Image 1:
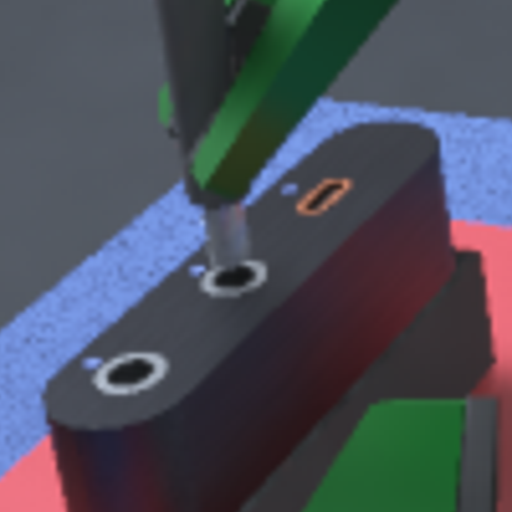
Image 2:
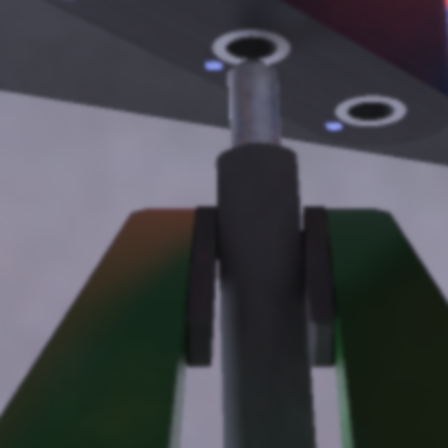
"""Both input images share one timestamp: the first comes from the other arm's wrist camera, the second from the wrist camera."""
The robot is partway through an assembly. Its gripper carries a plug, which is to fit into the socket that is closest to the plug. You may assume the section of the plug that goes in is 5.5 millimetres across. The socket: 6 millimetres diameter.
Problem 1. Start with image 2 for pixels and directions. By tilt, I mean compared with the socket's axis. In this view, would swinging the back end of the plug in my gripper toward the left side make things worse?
No
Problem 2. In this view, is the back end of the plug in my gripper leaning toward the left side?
No
